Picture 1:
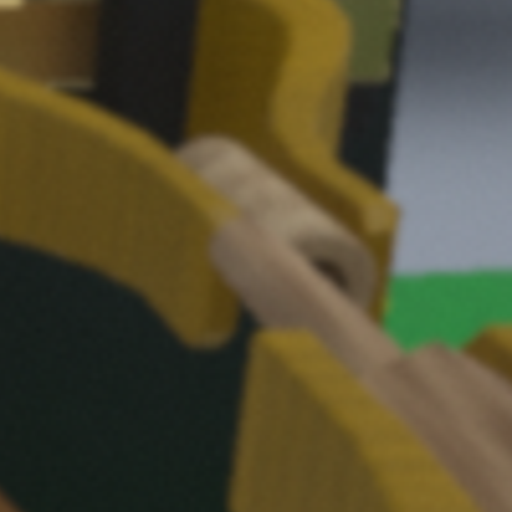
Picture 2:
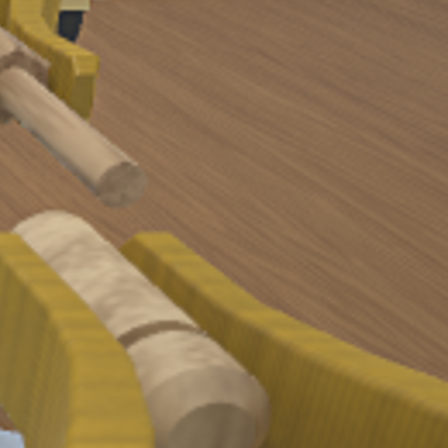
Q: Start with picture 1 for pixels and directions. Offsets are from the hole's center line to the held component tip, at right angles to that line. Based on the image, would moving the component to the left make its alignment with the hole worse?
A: Yes
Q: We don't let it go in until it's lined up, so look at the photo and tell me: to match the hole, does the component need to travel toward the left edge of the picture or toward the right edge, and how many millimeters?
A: Toward the right edge, 8.6 mm
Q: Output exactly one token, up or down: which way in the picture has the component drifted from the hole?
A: up
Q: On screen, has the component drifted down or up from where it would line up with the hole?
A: Up
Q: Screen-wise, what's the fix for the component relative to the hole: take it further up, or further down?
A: Take it further down on the screen.
